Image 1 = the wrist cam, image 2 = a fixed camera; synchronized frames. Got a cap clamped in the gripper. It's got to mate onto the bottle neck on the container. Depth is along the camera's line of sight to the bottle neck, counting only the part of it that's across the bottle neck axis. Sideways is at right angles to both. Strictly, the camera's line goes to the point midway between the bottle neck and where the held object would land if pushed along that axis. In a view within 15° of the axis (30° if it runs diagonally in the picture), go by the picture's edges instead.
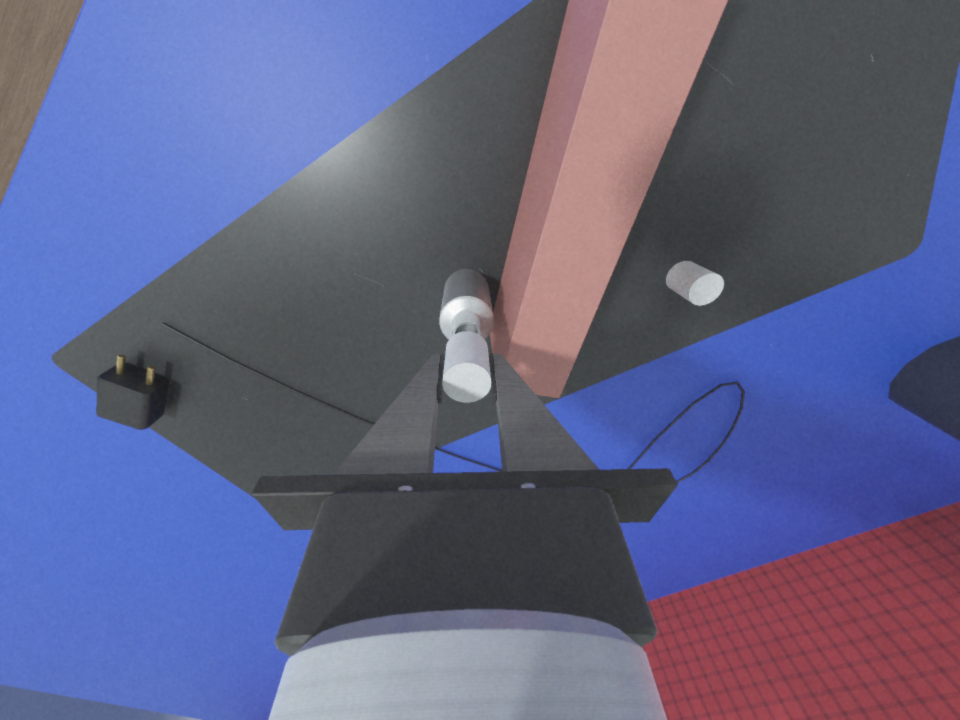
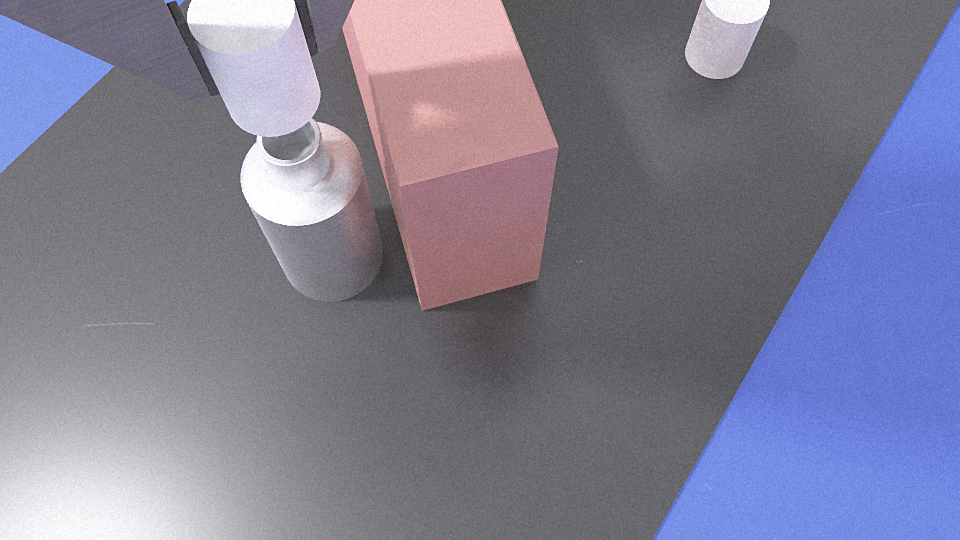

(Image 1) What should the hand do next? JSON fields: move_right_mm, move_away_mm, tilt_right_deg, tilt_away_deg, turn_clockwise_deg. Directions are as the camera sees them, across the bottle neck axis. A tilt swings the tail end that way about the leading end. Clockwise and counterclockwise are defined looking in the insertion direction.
{"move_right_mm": -0.1, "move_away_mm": -0.1, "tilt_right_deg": 0, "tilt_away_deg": 0, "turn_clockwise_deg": 0}
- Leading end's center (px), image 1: (466, 349)
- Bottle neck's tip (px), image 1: (466, 334)
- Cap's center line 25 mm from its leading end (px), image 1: (466, 379)
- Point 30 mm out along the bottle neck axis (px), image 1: (466, 365)
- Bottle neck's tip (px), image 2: (288, 137)
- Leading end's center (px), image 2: (274, 98)
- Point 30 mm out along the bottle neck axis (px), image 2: (257, 56)
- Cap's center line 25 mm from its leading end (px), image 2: (245, 22)
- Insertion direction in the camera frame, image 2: [0.01, 0.42, 0.91]
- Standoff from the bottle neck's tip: 16 mm
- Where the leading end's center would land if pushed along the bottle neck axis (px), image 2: (289, 137)
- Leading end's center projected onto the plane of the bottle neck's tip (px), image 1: (466, 334)
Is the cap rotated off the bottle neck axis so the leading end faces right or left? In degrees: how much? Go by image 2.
0 deg
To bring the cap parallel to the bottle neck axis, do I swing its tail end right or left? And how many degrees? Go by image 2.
0 deg
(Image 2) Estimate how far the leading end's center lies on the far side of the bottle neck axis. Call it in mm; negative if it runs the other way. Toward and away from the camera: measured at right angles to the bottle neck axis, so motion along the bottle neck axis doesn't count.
0
